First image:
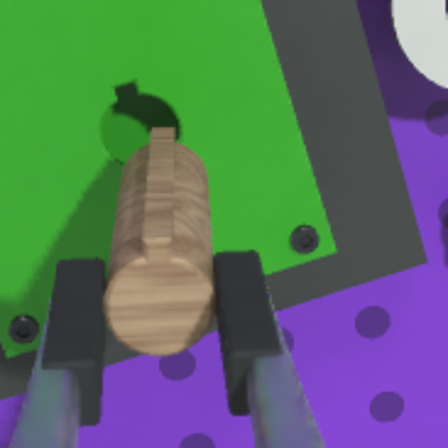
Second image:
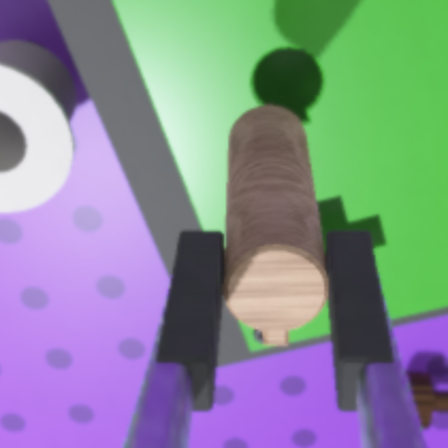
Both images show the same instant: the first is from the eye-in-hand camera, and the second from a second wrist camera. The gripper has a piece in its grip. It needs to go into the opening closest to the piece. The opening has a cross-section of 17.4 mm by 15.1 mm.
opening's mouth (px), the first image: (140, 132)
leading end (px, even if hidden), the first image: (164, 180)
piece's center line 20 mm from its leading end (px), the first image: (163, 224)
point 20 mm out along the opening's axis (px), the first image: (140, 167)
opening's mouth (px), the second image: (287, 82)
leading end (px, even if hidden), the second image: (267, 141)
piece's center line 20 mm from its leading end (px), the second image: (270, 191)
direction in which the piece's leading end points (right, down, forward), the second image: [-0.03, -0.56, 0.83]
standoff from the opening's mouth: 29.1 mm
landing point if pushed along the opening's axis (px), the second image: (268, 85)
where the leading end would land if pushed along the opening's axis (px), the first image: (161, 129)
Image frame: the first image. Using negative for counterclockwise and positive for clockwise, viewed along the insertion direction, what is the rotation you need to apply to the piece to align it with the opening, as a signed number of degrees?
-16°
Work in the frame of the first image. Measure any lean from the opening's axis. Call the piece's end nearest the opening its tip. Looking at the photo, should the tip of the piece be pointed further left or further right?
It should be pointed further left.
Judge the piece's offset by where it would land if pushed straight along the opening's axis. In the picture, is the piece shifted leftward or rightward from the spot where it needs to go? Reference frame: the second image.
It's shifted leftward.
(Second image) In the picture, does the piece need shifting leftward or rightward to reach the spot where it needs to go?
It needs shifting rightward.
